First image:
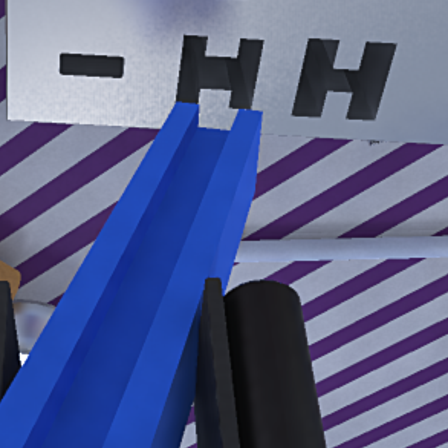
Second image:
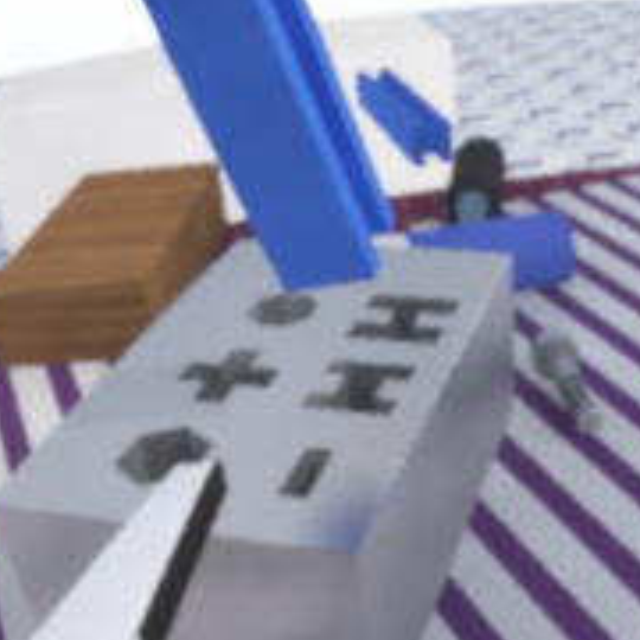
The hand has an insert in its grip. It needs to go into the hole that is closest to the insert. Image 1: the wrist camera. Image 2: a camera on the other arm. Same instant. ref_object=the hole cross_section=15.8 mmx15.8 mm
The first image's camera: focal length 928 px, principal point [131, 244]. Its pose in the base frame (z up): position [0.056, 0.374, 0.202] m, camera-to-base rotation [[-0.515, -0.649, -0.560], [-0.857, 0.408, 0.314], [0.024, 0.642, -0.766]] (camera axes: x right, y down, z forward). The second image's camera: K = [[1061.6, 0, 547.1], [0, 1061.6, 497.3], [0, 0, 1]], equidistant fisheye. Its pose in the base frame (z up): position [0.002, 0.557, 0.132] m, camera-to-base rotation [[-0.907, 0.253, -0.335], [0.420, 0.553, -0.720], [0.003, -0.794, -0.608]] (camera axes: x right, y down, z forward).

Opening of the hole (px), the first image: [218, 73]
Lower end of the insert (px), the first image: [216, 147]
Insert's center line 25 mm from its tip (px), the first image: [190, 207]
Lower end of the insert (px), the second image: [340, 254]
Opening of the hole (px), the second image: [360, 386]
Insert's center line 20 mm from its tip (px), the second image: [294, 151]
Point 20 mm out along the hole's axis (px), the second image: [349, 281]
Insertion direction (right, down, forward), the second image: [0.00, 0.79, 0.61]
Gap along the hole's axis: 26.1 mm
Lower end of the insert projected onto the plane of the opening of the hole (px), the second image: [355, 395]
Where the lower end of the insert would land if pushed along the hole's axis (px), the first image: [203, 73]

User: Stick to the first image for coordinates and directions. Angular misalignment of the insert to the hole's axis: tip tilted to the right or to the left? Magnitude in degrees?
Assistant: 12.2 deg right

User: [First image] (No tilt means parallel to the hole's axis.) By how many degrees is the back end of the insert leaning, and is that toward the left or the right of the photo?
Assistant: 12.2°, toward the left.

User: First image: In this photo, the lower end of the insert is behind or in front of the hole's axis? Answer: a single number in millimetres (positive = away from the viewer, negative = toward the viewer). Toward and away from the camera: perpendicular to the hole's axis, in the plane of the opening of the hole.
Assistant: -0.6

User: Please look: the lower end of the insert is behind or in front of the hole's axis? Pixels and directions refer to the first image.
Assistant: In front

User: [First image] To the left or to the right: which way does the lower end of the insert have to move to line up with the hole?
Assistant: Right

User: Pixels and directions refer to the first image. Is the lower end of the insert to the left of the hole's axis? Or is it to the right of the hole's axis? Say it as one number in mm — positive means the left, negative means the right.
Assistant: 2.9

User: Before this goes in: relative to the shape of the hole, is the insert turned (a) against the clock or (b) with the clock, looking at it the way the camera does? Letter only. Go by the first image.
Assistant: a

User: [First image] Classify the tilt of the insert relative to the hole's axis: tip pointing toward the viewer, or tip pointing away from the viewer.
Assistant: Away

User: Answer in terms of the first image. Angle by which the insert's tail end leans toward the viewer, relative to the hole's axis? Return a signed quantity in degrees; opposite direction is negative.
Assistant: 14.6

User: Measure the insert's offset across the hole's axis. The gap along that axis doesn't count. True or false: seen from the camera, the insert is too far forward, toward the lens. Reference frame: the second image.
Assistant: True
